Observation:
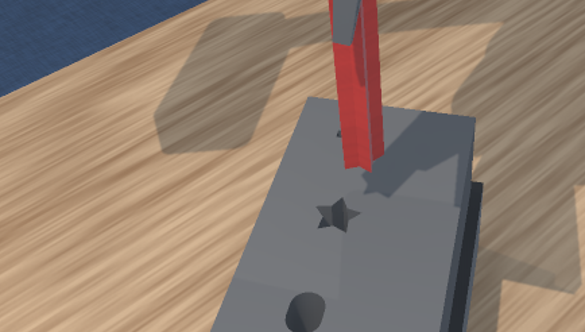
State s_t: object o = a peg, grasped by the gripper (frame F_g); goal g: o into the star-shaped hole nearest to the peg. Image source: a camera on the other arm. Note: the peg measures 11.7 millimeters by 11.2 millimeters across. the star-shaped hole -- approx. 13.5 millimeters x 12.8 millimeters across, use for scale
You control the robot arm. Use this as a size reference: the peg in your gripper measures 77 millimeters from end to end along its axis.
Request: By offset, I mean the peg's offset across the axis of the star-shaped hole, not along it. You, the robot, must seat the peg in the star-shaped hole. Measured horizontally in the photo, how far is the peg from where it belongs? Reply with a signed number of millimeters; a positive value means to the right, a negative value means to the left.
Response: +7.7 mm

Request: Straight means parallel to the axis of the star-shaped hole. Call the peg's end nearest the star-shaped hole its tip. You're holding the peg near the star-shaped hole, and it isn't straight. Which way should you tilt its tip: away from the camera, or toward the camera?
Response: toward

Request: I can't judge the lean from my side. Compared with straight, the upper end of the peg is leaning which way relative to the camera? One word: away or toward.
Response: toward

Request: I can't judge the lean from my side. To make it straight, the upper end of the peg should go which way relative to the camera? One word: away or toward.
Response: away

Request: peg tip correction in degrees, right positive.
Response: -2

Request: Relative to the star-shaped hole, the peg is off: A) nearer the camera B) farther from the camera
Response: B

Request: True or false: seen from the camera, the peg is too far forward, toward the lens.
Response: False
